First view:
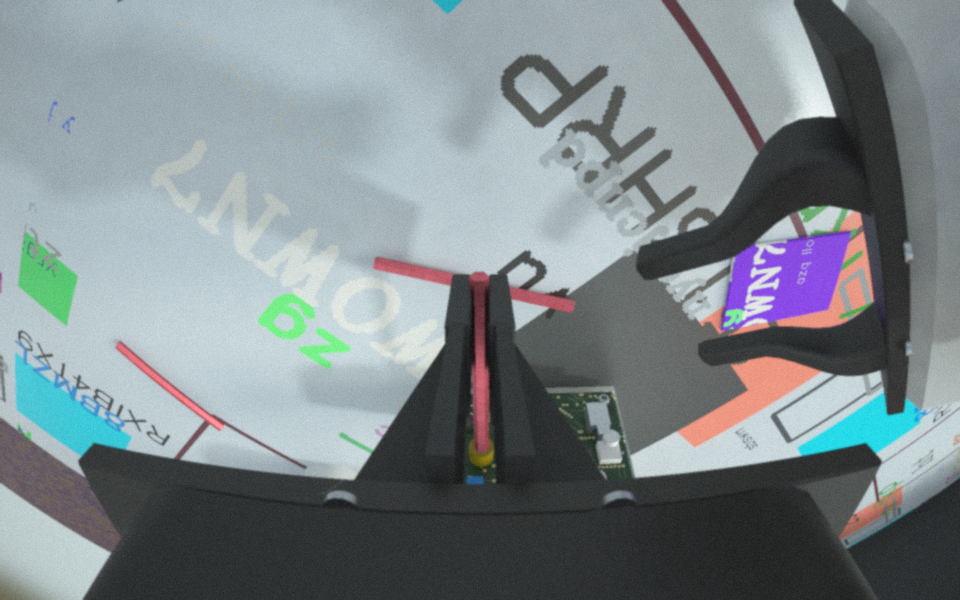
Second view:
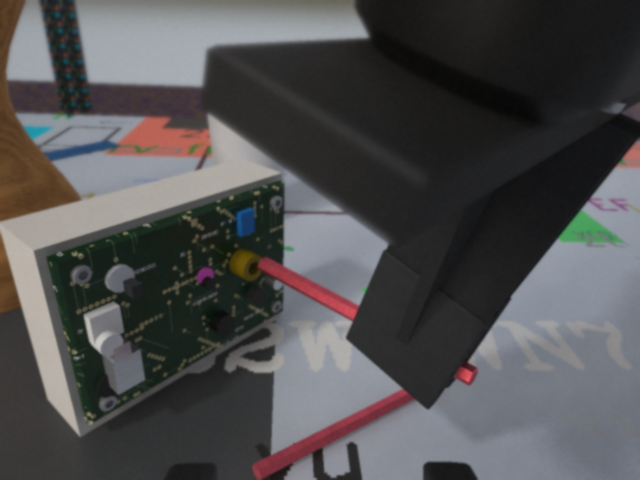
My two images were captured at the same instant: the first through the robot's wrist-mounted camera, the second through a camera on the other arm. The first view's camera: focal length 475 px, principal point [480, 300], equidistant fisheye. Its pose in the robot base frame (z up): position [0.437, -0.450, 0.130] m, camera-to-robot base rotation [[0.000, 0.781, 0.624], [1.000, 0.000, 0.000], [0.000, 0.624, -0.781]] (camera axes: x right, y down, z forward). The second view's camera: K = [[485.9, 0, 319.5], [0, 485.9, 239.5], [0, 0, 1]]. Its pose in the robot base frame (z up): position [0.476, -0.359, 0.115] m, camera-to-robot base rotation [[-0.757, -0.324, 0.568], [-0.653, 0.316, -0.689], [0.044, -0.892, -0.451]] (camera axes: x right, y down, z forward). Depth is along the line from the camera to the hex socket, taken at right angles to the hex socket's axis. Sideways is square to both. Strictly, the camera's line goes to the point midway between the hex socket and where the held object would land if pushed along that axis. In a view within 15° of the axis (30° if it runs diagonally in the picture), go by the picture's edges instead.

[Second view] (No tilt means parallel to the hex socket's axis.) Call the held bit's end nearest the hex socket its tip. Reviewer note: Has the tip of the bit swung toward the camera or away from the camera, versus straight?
The tip has swung 2° toward the camera.
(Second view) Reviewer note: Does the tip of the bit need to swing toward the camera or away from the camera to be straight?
The tip needs to swing 2° away from the camera.
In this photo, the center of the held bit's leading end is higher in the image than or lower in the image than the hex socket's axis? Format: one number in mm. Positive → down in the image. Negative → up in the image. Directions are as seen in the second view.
-2.6
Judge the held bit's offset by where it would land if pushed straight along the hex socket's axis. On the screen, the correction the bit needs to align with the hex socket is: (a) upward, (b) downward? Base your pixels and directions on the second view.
(b) downward
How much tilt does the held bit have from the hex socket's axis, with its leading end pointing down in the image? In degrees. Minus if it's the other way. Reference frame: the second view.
-1
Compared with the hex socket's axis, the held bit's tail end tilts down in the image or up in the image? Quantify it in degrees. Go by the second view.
down, 1 degree
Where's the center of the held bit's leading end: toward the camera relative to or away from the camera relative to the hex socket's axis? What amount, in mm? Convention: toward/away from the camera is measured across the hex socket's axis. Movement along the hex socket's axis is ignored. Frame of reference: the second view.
toward, 2.3 mm
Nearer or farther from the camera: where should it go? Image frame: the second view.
farther
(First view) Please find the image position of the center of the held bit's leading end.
[481, 447]
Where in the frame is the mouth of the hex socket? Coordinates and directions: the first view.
[481, 446]
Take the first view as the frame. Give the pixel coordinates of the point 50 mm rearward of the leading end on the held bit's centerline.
[480, 338]
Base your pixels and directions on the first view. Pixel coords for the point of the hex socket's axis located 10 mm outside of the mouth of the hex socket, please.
[481, 429]
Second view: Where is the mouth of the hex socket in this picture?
[253, 268]
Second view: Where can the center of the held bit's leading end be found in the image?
[262, 263]
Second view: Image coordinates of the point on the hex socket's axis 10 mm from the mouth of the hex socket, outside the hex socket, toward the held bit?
[276, 280]
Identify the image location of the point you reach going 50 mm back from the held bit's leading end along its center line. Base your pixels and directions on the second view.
[400, 337]
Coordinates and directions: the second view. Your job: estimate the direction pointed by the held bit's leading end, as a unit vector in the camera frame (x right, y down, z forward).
[-0.76, -0.35, 0.55]
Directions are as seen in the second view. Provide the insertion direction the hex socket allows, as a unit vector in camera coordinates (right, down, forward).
[-0.76, -0.32, 0.57]
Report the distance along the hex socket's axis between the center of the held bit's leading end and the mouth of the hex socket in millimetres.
4.2 mm
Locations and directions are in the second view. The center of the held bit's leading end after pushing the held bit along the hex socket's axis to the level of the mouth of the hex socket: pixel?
[253, 259]
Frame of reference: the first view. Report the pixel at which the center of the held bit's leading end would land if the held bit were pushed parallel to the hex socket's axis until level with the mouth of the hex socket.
[481, 454]
